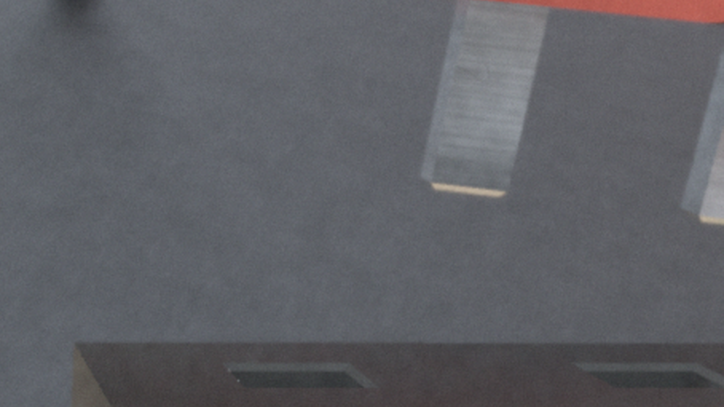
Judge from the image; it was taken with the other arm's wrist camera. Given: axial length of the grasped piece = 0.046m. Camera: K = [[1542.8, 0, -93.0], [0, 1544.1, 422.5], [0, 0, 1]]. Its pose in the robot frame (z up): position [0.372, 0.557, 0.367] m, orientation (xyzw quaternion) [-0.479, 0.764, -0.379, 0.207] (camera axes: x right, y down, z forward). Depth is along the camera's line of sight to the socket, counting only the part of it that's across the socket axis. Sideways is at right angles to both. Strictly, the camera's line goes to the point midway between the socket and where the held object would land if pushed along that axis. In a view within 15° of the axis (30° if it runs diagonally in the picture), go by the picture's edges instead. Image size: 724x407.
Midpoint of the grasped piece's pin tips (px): (593, 206)
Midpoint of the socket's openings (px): (478, 375)
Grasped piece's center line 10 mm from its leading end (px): (623, 85)
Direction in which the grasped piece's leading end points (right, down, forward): [-0.11, 0.95, 0.30]
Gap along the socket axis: 4.2 mm
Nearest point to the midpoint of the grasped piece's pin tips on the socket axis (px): (487, 307)
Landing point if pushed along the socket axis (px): (586, 254)
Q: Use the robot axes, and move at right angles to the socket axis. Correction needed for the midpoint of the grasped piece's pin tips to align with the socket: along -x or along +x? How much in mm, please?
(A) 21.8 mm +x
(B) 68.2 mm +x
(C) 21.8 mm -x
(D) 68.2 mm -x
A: C
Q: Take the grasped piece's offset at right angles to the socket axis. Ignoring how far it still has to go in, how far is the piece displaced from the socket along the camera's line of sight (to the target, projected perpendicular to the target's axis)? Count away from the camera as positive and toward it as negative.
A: +45.6 mm
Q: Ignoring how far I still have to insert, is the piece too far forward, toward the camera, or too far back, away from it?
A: It's too far back.
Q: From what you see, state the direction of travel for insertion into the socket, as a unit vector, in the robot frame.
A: [-0.35, 0.14, -0.93]
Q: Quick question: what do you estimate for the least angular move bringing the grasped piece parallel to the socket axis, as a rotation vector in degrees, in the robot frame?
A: [-4, 3, 2]
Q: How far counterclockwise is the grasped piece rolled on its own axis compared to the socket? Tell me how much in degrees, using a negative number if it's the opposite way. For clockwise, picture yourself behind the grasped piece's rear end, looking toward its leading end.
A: -8
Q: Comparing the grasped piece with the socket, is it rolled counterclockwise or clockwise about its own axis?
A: Clockwise
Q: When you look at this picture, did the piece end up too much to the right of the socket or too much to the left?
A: right
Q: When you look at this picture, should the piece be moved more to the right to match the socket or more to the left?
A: left
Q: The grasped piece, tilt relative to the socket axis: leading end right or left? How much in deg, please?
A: 5° left
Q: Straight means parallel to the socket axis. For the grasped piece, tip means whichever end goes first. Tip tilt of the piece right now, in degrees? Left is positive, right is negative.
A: +5°
